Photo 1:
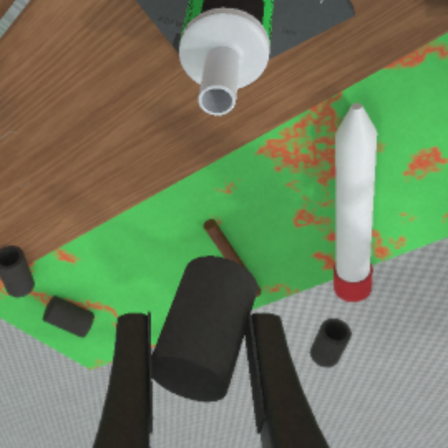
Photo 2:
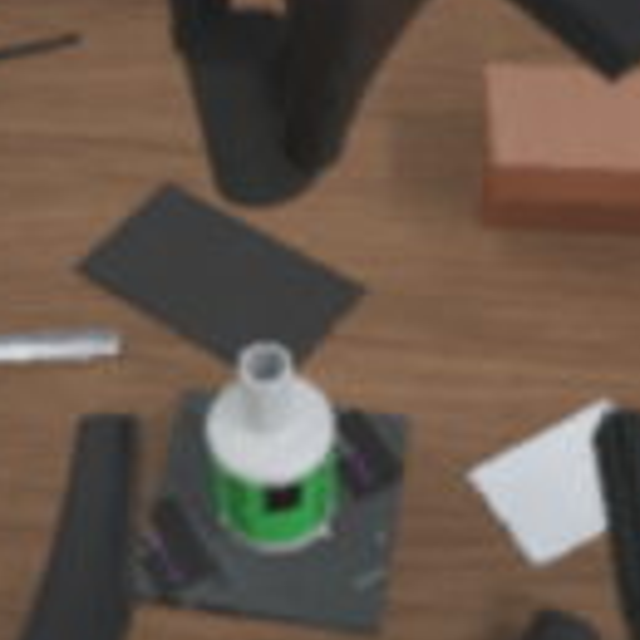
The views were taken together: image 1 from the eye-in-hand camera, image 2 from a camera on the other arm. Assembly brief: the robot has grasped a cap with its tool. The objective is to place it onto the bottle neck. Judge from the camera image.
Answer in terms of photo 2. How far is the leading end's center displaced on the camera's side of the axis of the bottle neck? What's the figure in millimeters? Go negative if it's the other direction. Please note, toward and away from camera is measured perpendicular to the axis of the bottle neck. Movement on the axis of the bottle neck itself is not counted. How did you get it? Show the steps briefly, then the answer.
Photo 2: leading end at x=266, y=176, bottle neck at x=265, y=364
Photo 1: leading end at x=221, y=279, bottle neck at x=216, y=100
Let g be the gap along the axis, d the offset away from photo 2's camera, and s the offset to the right in photo 2
s ≈ 2.7 mm
In photo 2 it looks 30.2 mm out along the axis: 0.58 g + 0.81 d - 0.01 s = 30.2
In photo 1 it looks 39.3 mm out along the axis: 0.63 g - 0.46 d - 0.62 s = 39.3
Solving: g = 60.6 mm, d = -6.1 mm
=> 6.1
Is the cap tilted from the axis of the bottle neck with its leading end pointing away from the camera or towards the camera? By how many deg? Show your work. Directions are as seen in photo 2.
If it were straight, the cap would be seen about 45° from end-on
It's seen about 53° from end-on
Its back end leans 53 - 45 = 8° away from the camera, so its leading end points towards the camera
=> Towards, 8°
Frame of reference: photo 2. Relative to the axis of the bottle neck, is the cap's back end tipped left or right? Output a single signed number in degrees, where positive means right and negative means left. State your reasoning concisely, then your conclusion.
Leading end at x=266, y=176
20 mm back along its center line: x=244, y=73
If it were straight, that would be at x=260, y=82
The difference has a component of 15.0 px left
At about 6.66 px/mm, that's 15.0 / 6.66 = 2.3 mm
Its back end leans asin(2.3 / 20) = 7° that way, so its leading end points right
=> -7
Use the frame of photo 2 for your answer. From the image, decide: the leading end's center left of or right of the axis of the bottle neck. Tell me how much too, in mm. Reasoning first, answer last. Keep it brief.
Leading end at x=266, y=176, bottle neck at x=265, y=364
Gap along the axis ≈ 60.6 mm
Pushed straight on, it lands at x=280, y=389
Its miss has a component of 13.5 px right
Scale that way ≈ 4.97 px/mm
Offset = 13.5 / 4.97 = 2.7 mm
=> Right, 2.7 mm
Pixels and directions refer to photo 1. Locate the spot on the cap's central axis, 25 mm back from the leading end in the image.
x=189, y=372
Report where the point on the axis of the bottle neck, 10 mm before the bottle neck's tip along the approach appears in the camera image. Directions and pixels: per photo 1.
x=213, y=124
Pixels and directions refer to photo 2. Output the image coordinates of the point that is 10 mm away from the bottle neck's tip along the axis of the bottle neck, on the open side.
x=262, y=335
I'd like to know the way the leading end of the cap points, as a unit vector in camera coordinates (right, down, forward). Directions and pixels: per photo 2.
[0.18, 0.71, 0.68]
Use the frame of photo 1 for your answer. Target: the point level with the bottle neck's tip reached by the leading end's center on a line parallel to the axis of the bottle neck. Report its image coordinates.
x=239, y=108
